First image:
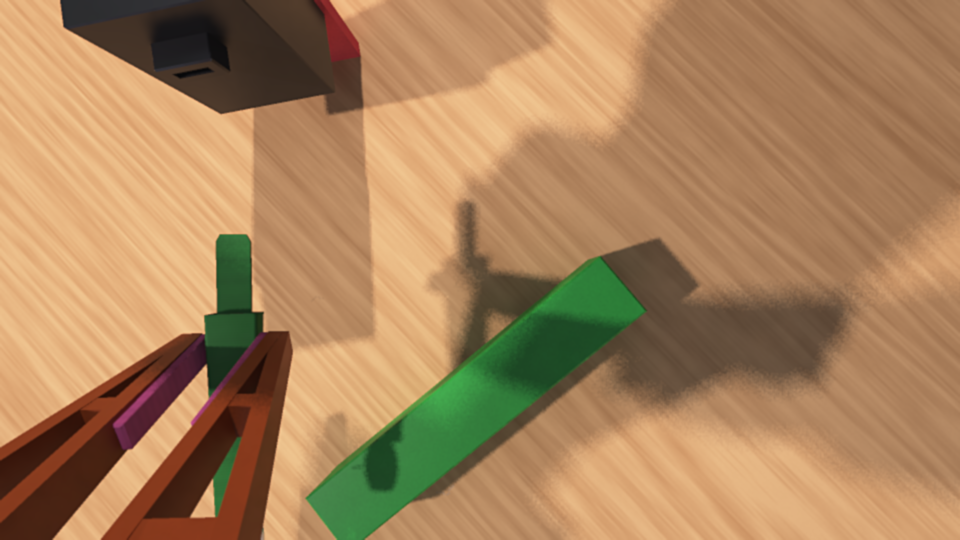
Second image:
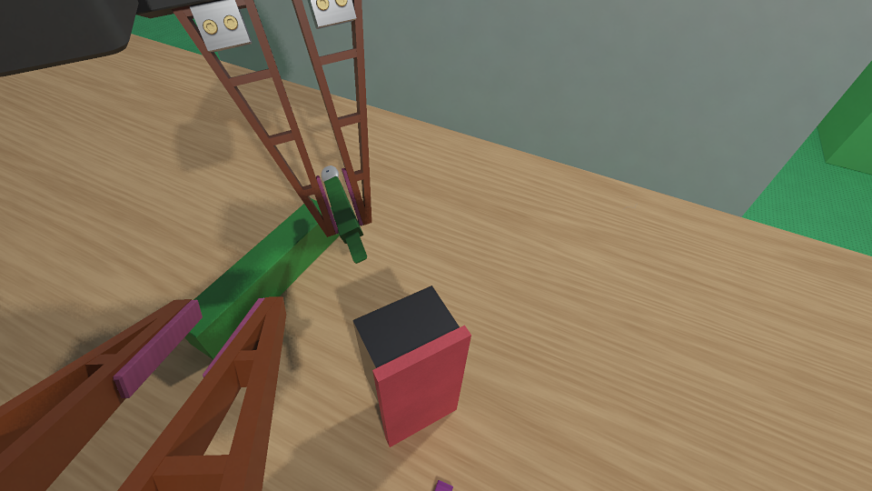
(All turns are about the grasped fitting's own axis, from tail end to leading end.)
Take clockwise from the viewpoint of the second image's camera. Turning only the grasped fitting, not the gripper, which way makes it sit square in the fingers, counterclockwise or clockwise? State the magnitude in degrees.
Clockwise, 11.6 degrees
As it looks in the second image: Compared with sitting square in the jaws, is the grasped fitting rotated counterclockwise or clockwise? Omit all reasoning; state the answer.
Counterclockwise
